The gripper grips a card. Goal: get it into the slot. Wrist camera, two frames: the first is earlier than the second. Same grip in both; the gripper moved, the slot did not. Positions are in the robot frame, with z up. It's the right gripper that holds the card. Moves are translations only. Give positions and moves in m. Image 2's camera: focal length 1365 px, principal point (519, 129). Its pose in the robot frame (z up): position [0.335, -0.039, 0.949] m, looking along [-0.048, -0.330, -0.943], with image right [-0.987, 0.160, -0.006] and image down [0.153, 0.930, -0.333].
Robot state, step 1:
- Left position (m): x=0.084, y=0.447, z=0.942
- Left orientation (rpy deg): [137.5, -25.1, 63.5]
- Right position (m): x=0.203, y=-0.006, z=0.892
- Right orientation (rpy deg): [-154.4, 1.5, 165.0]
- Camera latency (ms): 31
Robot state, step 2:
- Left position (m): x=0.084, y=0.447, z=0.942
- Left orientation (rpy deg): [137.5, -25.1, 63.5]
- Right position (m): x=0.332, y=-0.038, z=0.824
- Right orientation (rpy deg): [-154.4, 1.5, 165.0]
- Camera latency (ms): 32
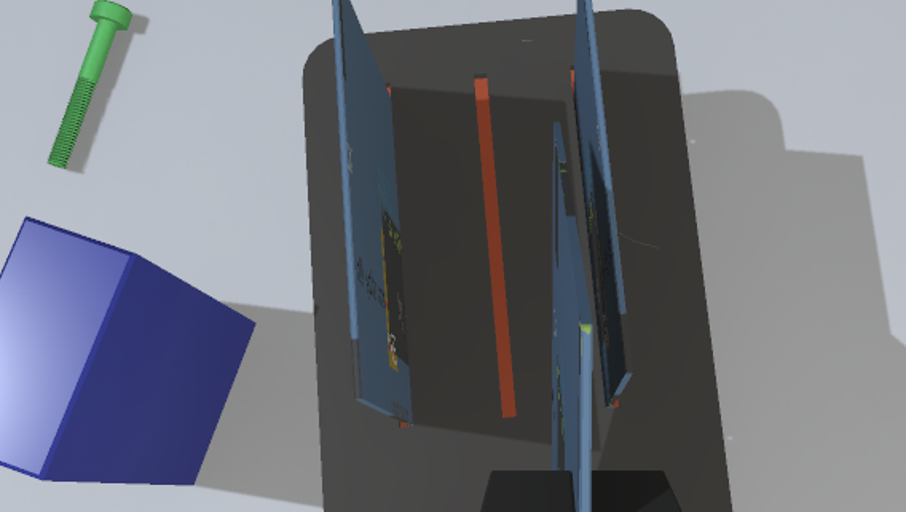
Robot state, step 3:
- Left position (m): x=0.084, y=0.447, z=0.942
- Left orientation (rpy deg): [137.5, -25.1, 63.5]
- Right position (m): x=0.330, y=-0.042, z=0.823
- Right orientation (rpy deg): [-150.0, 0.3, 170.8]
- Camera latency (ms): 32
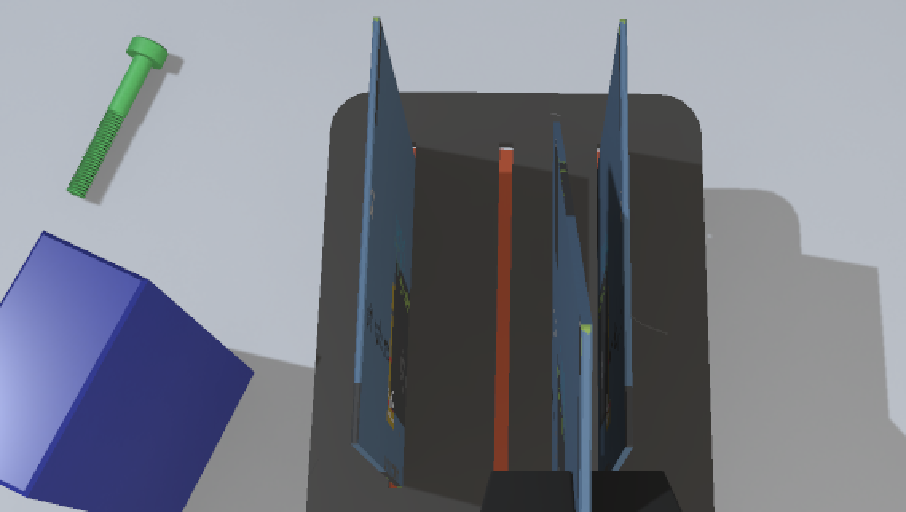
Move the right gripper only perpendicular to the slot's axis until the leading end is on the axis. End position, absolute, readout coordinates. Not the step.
x=0.337, y=-0.048, z=0.823
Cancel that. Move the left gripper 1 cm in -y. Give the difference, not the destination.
x=0.000, y=-0.010, z=0.000
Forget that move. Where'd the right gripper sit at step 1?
x=0.203, y=-0.006, z=0.892
